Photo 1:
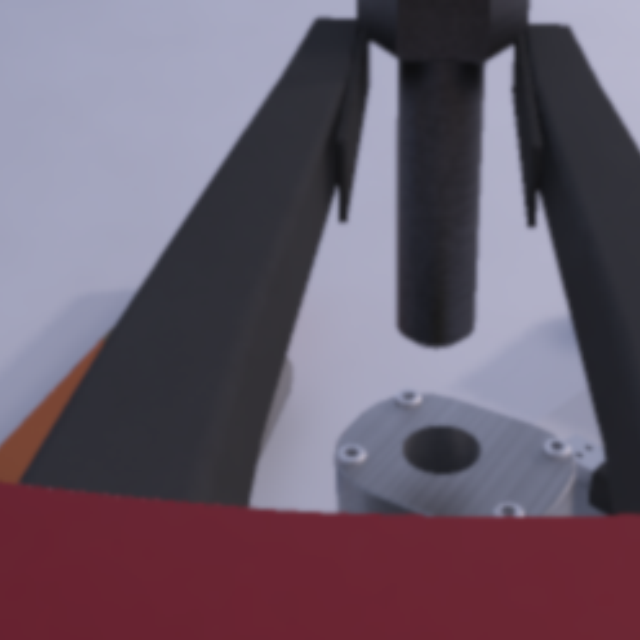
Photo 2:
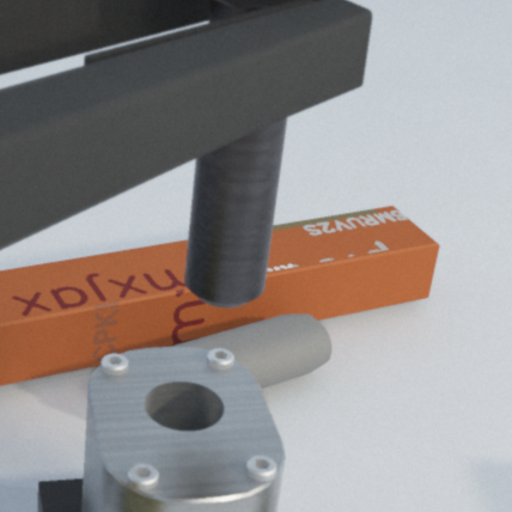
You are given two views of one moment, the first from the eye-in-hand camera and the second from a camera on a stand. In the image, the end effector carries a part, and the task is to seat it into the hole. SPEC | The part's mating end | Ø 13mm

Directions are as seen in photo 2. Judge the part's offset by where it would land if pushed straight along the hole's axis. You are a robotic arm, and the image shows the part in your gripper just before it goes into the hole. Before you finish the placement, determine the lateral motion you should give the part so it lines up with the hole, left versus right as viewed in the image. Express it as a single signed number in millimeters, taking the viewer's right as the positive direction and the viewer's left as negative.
-4.3 mm

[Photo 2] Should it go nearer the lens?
Yes
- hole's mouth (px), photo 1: [441, 449]
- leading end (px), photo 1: [435, 333]
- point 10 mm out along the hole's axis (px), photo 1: [442, 403]
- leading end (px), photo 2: [223, 292]
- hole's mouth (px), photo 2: [184, 405]
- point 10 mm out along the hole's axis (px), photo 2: [189, 356]
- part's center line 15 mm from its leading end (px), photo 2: [232, 211]
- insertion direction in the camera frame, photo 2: [-0.08, 0.86, 0.50]
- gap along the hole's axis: 18.8 mm
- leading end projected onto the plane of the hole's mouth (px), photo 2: [212, 386]
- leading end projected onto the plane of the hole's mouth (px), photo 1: [433, 422]
